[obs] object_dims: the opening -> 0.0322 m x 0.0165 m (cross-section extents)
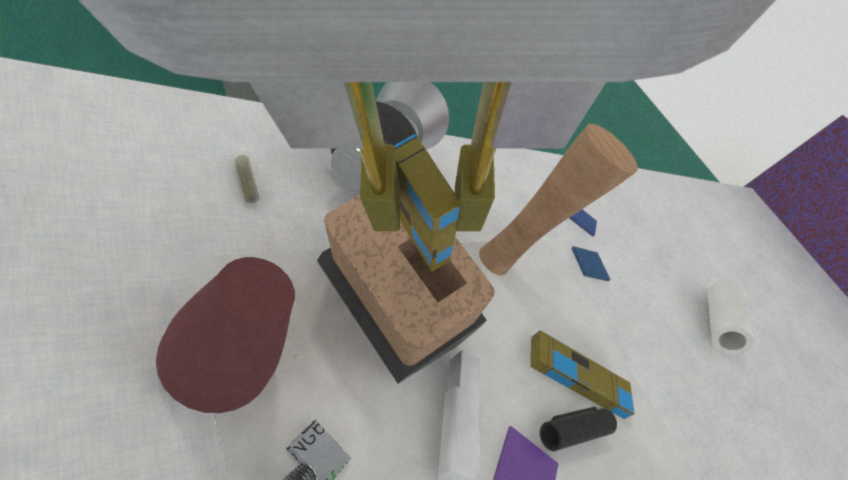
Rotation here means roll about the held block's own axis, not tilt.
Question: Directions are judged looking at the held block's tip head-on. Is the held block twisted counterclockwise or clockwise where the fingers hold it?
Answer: clockwise

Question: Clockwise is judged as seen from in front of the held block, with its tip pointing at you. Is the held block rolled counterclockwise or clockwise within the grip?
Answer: clockwise

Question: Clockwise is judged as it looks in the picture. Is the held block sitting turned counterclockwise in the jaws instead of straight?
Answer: yes

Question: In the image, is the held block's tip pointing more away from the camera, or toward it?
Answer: away

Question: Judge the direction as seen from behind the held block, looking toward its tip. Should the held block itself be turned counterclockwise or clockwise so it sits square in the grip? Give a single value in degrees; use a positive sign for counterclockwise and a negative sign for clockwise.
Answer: -32
